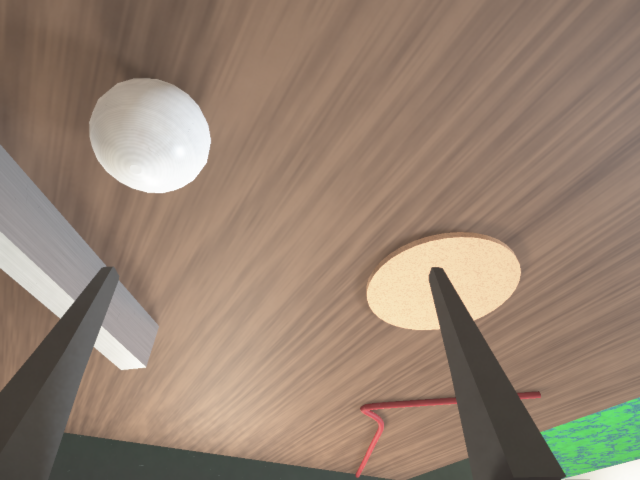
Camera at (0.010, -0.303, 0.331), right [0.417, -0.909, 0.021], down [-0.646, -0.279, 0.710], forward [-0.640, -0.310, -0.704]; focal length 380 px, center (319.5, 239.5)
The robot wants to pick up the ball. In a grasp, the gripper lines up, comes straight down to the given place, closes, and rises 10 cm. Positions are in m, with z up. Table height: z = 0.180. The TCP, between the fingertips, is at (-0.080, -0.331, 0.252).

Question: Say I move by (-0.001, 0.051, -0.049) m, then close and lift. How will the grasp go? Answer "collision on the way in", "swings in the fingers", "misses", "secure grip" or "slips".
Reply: secure grip

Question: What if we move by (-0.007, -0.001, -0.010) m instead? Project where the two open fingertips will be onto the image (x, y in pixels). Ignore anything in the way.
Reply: (129, 261) and (415, 262)

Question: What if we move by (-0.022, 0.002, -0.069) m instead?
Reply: (159, 187) and (367, 189)

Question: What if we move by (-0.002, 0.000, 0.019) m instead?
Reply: (92, 328) and (439, 327)

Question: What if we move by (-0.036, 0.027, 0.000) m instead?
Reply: (26, 311) and (309, 311)
